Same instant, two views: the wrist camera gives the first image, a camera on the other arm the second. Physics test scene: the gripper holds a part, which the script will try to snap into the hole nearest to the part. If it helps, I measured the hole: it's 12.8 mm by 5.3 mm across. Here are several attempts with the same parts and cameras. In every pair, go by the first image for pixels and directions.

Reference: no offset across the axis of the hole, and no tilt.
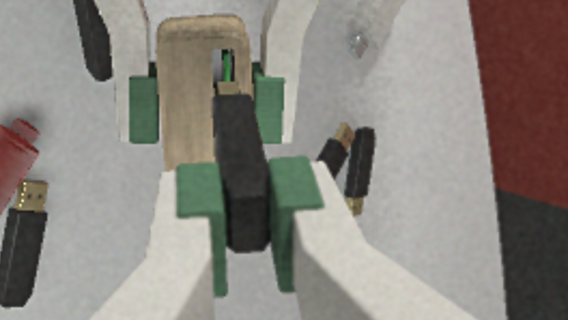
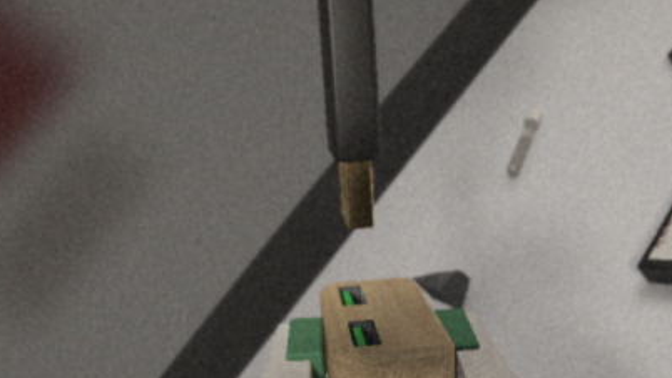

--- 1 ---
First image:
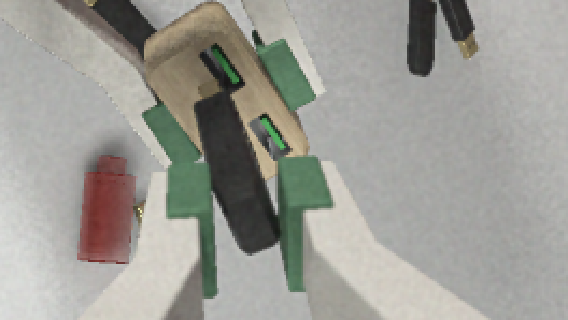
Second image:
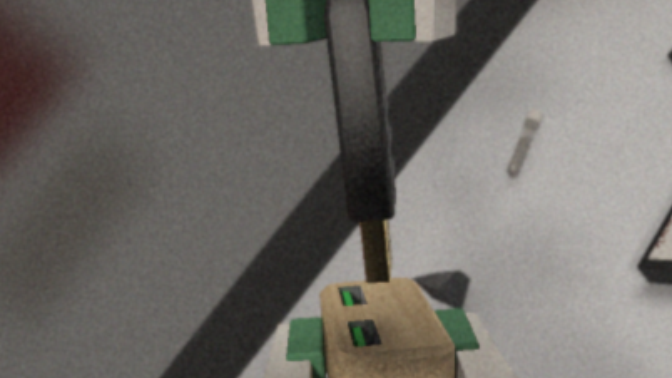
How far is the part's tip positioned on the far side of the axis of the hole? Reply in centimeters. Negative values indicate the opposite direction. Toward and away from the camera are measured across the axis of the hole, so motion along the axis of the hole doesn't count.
+0.3
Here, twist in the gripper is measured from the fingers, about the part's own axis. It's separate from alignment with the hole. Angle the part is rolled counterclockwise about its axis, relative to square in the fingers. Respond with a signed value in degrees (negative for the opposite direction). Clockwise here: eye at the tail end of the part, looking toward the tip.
+19
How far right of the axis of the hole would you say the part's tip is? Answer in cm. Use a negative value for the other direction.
-0.3
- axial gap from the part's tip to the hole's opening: 1.1 cm

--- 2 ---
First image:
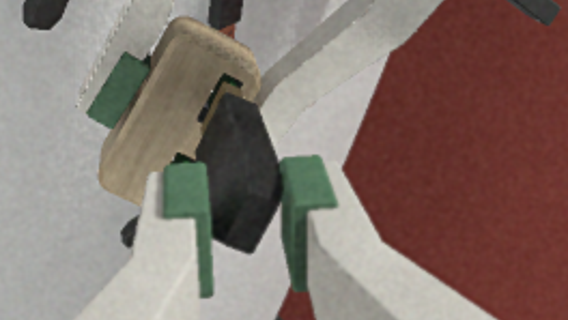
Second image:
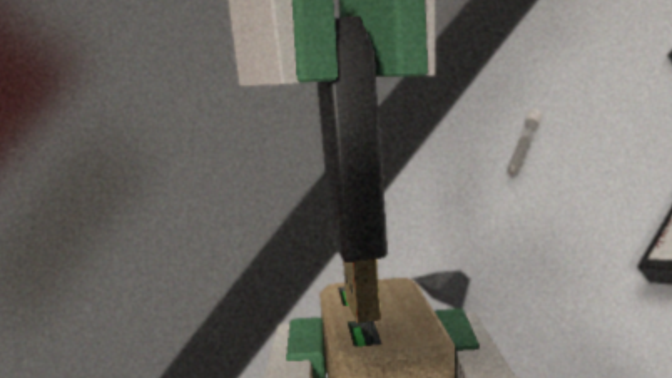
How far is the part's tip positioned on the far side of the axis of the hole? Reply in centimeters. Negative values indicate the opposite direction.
0.0
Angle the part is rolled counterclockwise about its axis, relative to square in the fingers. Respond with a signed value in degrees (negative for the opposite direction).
-28
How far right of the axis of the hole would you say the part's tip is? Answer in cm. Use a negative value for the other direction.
0.0
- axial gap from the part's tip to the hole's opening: 0.4 cm
